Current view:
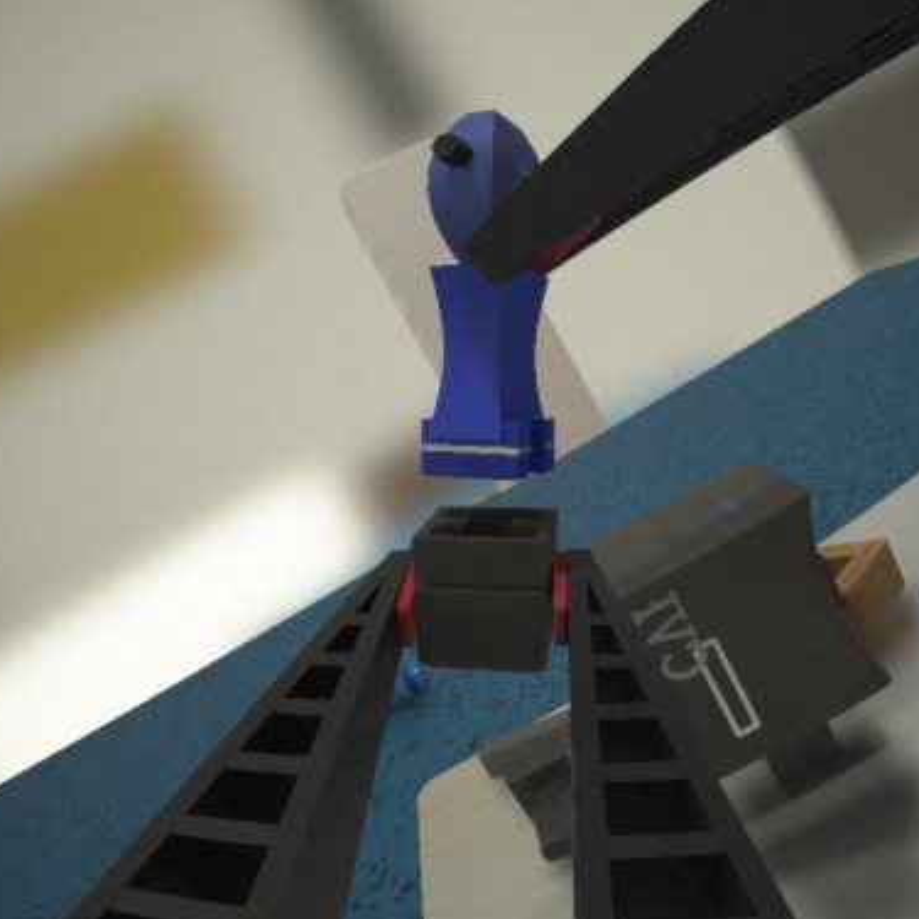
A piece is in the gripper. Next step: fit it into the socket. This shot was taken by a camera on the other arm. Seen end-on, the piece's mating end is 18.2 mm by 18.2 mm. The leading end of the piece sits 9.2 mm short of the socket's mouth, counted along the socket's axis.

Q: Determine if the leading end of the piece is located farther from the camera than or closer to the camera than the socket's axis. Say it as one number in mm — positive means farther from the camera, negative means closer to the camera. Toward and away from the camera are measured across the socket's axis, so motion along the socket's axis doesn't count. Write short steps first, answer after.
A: Tip at (489, 473), socket at (489, 522)
Gap along the axis ≈ 9.2 mm
Pushed straight in, it lands at (490, 522)
Its miss has a component of 0.3 px closer to the camera
Scale that way ≈ 1.44 px/mm
Offset = 0.3 / 1.44 = 0.2 mm
Final answer: -0.2

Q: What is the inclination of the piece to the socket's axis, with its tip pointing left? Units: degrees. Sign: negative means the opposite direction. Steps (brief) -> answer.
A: Tip at (489, 473)
50 mm back along its center line: (493, 197)
If it were straight, that would be at (487, 192)
The difference has a component of 5.9 px right
At about 5.61 px/mm, that's 5.9 / 5.61 = 1.1 mm
Its rear end leans asin(1.1 / 50) = 1° that way, so its tip points left
Final answer: 1

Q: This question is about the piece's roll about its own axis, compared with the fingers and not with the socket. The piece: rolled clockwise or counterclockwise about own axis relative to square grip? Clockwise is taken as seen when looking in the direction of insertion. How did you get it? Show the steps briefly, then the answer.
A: Across its tip, its midline runs from (447, 470) to (534, 475)
Square in the fingers, that would run from (443, 472) to (537, 474)
So it's rolled about 15° clockwise
Final answer: clockwise

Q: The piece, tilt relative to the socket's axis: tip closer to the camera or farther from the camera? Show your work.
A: If it were straight, the piece would be seen about 78° from end-on
It's seen about 84° from end-on
Its rear end leans 84 - 78 = 6° farther from the camera, so its tip points closer to the camera
Final answer: closer

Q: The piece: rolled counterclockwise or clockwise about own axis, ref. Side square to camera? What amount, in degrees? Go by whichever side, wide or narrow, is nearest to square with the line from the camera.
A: clockwise, 24°

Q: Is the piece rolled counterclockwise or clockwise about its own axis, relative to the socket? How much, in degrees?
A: clockwise, 15°
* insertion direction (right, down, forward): [0.00, 0.99, 0.17]
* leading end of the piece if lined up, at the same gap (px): (488, 472)
